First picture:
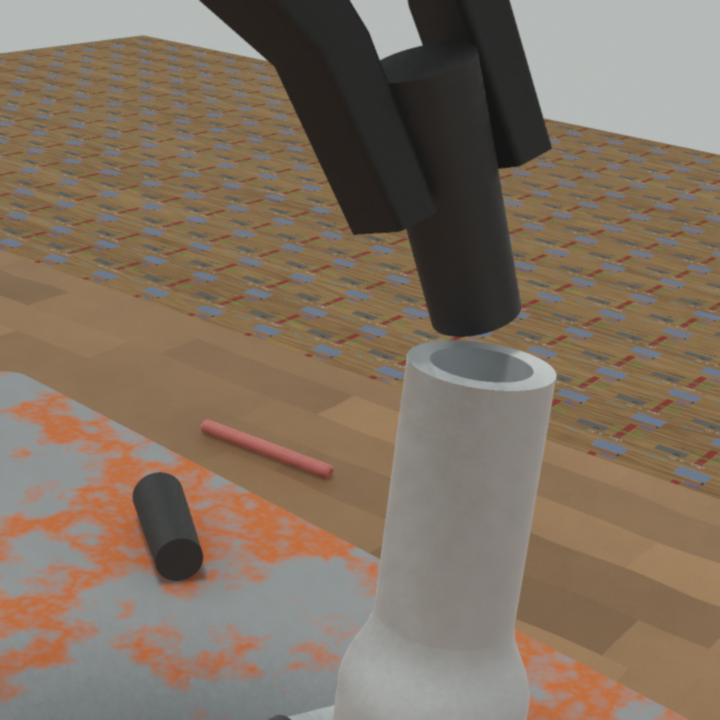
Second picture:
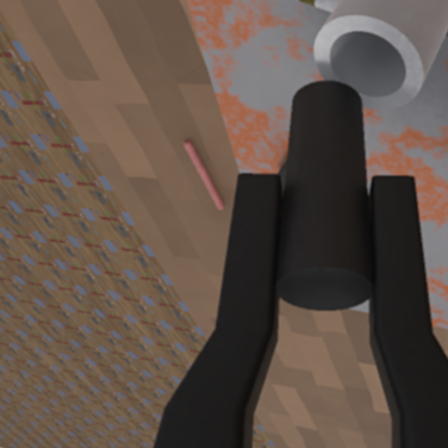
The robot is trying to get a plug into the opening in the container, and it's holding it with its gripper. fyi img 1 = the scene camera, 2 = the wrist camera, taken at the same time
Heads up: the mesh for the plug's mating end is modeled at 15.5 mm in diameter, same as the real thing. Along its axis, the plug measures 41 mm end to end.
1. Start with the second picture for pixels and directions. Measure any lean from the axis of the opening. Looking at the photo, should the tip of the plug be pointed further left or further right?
It should be pointed further right.
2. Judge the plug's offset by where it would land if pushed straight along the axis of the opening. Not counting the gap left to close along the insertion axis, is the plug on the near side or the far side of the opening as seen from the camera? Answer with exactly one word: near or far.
far
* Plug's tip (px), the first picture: (476, 314)
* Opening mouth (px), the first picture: (481, 364)
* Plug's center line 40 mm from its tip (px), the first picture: (422, 70)
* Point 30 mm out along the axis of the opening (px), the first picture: (510, 167)
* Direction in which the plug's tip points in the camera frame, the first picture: [0.23, 0.86, 0.46]
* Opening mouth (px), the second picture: (367, 65)
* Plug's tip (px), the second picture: (327, 104)
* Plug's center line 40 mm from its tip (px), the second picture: (324, 283)
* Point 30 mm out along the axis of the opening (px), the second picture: (306, 172)
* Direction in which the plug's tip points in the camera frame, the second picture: [0.03, -0.81, 0.59]
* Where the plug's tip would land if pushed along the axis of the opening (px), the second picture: (335, 90)
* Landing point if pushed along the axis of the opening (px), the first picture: (472, 341)
